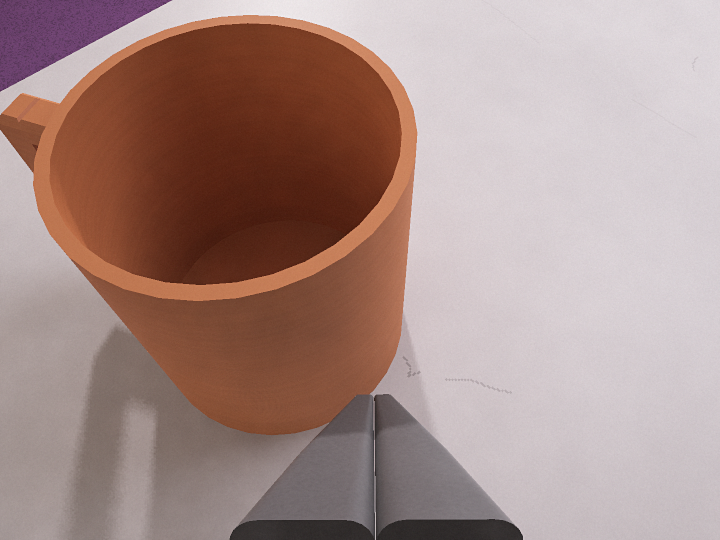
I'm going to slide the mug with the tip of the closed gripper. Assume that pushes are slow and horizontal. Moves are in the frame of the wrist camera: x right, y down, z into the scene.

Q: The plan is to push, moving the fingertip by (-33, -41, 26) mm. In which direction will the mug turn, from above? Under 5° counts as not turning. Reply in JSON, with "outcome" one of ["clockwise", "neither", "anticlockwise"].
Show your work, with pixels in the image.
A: The push goes from (373, 413) to (250, 238).
In the image, it goes mostly up.
The center of mass is at (248, 253). Projected to the push's height, it's at (235, 216).
The push's line passes through the center of mass.
Pushing up, through the center of mass, slides it with almost no turn.
Answer: {"outcome": "neither"}

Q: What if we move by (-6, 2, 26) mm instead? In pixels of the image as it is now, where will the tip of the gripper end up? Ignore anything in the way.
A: (350, 398)

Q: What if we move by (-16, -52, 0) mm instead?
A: (303, 188)
